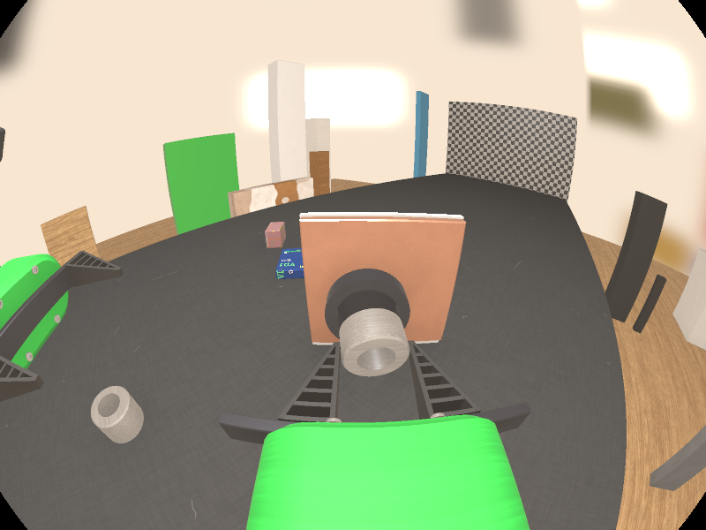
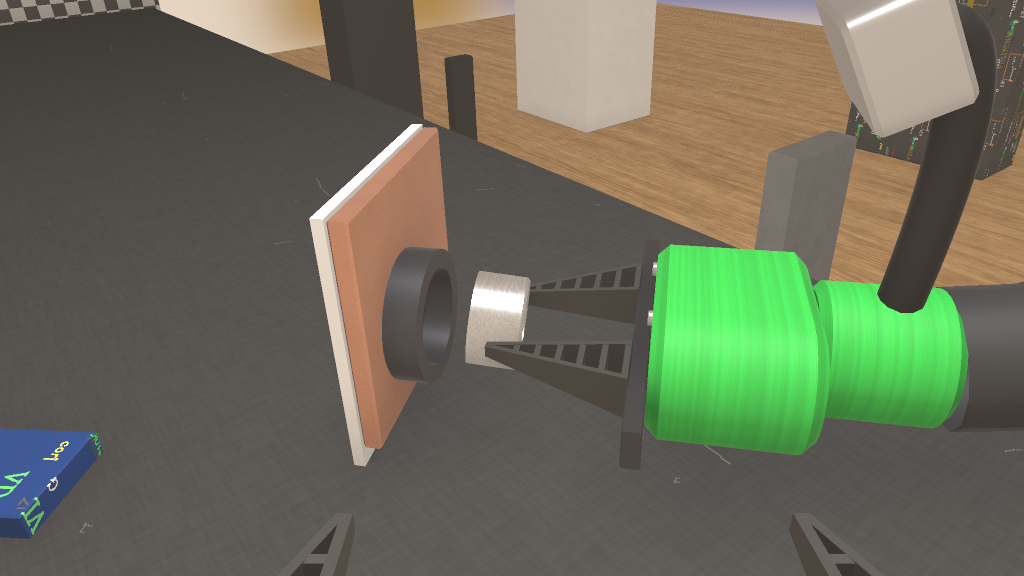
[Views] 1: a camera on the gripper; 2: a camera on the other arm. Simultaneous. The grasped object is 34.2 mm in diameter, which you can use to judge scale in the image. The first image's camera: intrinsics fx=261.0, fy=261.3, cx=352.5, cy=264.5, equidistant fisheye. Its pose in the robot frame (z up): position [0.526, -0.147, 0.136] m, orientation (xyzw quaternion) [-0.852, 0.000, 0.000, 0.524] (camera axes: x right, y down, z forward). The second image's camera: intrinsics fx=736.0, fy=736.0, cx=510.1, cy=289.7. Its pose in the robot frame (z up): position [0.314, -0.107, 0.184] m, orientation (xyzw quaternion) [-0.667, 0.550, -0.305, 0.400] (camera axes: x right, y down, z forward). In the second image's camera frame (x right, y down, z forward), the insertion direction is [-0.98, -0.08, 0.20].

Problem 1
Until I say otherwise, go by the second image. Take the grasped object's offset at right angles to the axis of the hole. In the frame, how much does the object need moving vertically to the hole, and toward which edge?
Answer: 1 mm, toward the bottom edge

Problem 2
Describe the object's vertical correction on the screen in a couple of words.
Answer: Move it down

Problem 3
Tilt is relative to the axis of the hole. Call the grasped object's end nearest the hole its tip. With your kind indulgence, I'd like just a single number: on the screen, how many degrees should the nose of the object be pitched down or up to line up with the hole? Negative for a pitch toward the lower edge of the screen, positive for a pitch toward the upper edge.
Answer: -3.3°

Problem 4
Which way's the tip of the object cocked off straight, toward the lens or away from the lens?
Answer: Toward
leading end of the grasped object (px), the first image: (371, 331)
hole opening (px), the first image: (367, 316)
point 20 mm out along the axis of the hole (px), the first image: (369, 340)
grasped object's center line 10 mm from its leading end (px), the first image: (373, 345)
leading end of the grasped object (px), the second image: (473, 316)
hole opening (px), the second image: (438, 315)
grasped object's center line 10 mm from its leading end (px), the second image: (500, 320)
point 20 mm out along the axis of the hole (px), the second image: (491, 320)
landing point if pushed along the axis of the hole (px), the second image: (439, 313)
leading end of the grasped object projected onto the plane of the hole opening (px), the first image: (369, 316)

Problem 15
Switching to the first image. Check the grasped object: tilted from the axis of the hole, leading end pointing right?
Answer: no

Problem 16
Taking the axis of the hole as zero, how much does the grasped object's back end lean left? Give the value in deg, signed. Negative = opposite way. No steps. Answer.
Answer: -4.9

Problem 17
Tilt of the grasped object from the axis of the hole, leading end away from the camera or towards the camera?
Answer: towards

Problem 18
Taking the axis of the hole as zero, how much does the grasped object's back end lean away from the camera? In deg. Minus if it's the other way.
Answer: +8.0
